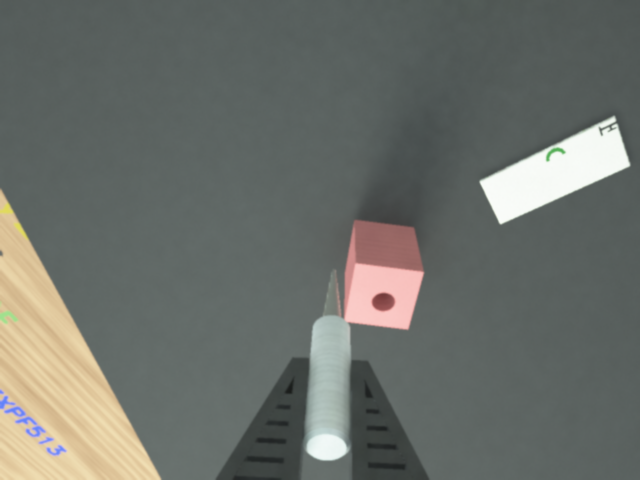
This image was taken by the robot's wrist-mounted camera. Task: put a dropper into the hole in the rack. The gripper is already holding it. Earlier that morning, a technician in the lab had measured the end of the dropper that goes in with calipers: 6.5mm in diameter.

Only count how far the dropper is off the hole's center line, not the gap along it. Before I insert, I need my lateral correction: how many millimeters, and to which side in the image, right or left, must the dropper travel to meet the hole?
17.3 mm, right

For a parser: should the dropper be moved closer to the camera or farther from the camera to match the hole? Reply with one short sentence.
It should be moved farther from the camera.

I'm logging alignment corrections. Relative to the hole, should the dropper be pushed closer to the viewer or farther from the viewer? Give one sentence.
It should be pushed farther from the viewer.

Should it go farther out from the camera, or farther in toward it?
Farther out from the camera, 14.6 mm.
